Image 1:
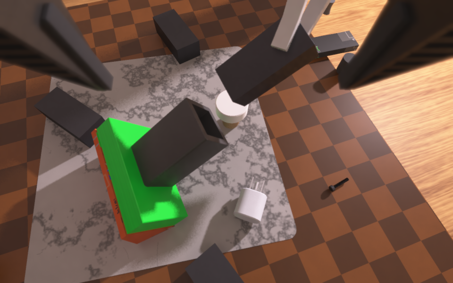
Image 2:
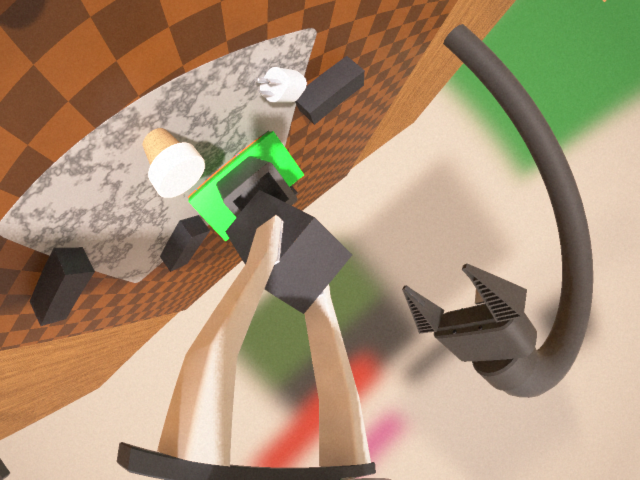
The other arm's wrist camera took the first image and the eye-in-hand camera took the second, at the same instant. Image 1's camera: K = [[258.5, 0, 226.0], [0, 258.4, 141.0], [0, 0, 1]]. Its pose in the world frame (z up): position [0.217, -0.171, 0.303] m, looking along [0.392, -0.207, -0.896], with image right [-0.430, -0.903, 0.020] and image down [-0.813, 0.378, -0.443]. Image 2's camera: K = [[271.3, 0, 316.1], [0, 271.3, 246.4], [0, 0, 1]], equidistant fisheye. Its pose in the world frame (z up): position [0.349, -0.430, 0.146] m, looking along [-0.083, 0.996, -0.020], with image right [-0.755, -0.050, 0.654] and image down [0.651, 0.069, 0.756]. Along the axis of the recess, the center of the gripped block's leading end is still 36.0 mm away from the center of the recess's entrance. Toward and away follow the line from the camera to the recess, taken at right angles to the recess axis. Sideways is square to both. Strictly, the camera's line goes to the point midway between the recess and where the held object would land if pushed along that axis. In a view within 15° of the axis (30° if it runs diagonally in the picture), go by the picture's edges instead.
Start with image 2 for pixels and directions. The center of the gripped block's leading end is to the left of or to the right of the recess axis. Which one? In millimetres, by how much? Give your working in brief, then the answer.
Tip at (257, 223), recess at (261, 200)
Gap along the axis ≈ 36.0 mm
Pushed straight in, it lands at (247, 210)
Its miss has a component of 14.7 px to the left
Scale that way ≈ 1.2 px/mm
Offset = 14.7 / 1.2 = 12.2 mm
Answer: left, 12.2 mm

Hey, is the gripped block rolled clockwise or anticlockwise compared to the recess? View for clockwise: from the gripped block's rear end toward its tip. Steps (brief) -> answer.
Across its tip, its midline runs from (240, 243) to (273, 203)
Matched to the recess, that would run from (237, 241) to (276, 205)
So it's rolled about 9° anticlockwise
Answer: anticlockwise

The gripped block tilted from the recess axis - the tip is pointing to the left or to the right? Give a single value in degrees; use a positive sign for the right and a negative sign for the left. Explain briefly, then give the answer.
Tip at (257, 223)
50 mm back along its center line: (282, 246)
If it were straight, that would be at (277, 251)
The difference has a component of 5.6 px to the right
At about 1.82 px/mm, that's 5.6 / 1.82 = 3.1 mm
Its rear end leans asin(3.1 / 50) = 4° that way, so its tip points to the left
Answer: -4

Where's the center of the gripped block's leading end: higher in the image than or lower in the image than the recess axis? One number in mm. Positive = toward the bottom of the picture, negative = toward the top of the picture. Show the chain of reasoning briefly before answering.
Tip at (257, 223), recess at (261, 200)
Gap along the axis ≈ 36.0 mm
Pushed straight in, it lands at (247, 210)
Its miss has a component of 8.1 px toward the bottom of the picture
Scale that way ≈ 1.18 px/mm
Offset = 8.1 / 1.18 = 6.9 mm
Answer: 6.9

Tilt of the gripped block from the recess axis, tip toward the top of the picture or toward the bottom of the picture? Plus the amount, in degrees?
down, 2°
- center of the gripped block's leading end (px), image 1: (230, 88)
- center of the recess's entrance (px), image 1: (208, 121)
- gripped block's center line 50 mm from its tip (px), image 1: (274, 56)
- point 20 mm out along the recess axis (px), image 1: (223, 109)
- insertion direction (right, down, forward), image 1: [-0.75, 0.56, 0.34]
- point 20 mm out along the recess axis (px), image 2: (267, 205)
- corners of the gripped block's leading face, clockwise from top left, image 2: (259, 189), (287, 215), (255, 254), (224, 231)
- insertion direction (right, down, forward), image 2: [-0.41, -0.37, 0.83]
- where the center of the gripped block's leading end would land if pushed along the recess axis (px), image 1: (203, 111)

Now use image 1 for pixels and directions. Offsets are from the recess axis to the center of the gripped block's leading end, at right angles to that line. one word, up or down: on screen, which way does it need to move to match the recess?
down

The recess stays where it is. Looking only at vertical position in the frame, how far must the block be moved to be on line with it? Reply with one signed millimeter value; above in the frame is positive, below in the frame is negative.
-11.2 mm
